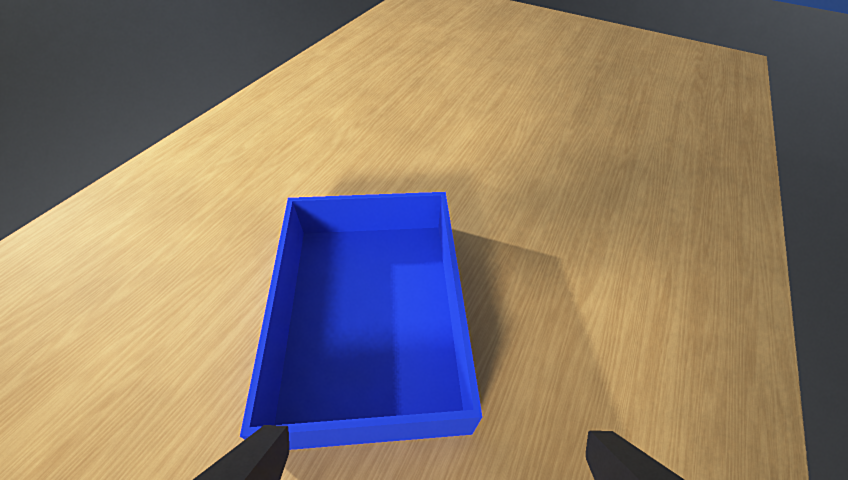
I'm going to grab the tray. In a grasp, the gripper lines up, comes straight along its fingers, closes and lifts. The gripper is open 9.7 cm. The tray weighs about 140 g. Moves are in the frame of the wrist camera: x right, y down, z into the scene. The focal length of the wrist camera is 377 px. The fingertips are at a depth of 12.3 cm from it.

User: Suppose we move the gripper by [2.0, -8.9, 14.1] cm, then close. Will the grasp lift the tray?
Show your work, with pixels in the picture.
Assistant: Open fingertips: [390, 204] and [529, 207]
Their height above the table: 6.6 cm
Way in: clear.
Between the pads: nothing. They close 2.5 cm to the side of it.
Answer: No.

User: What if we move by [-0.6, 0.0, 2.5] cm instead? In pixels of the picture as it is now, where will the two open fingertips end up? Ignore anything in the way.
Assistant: [297, 404] and [544, 408]

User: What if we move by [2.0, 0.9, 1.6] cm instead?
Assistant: [360, 440] and [623, 444]

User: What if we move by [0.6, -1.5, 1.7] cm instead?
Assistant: [321, 371] and [582, 376]

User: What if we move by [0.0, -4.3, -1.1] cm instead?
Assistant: [275, 310] and [603, 317]

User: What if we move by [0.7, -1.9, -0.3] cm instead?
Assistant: [306, 384] and [612, 390]

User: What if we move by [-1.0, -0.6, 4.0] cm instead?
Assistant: [299, 375] and [524, 379]

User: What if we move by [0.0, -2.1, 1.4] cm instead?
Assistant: [303, 359] and [569, 364]
